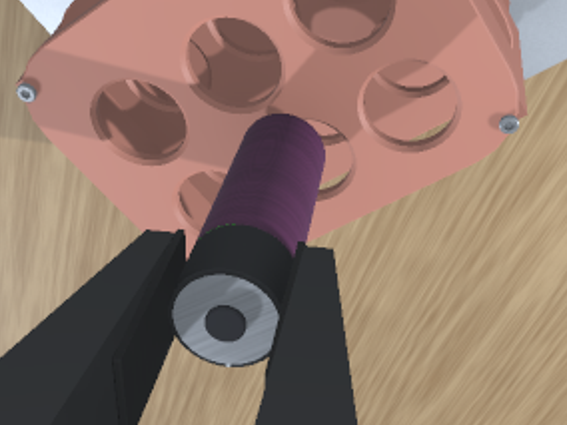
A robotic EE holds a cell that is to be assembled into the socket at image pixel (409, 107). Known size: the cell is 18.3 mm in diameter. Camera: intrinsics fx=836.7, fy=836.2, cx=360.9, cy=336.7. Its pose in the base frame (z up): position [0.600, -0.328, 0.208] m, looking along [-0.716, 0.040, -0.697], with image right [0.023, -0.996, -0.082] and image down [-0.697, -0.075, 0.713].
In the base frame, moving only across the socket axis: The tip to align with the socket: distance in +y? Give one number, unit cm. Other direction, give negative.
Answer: -2.6

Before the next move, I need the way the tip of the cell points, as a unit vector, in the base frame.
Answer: [-0.18, 0.02, -0.98]

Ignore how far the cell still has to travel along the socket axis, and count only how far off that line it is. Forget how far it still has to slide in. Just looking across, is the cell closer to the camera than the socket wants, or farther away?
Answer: farther away

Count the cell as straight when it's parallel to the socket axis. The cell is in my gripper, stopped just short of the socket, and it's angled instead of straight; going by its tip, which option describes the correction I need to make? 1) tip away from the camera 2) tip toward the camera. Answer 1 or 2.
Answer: 2

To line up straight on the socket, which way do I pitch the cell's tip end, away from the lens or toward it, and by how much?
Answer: Toward the lens, 11°

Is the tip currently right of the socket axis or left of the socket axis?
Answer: left

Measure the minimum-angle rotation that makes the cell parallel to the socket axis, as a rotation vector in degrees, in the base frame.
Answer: [-1, -10, 0]

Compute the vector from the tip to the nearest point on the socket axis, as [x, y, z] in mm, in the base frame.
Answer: [10.9, -26.4, 0.0]
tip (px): (283, 153)
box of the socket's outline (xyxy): [362, 63, 456, 148]
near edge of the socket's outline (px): (419, 64)
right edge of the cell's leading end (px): (325, 161)
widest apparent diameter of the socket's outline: 95 px
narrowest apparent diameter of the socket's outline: 85 px
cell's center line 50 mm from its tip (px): (243, 271)
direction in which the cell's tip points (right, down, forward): [0.06, -0.58, 0.82]
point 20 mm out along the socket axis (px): (405, 162)
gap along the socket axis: 0.4 cm
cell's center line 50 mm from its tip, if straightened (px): (241, 313)
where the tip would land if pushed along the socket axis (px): (285, 144)
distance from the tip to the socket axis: 2.9 cm
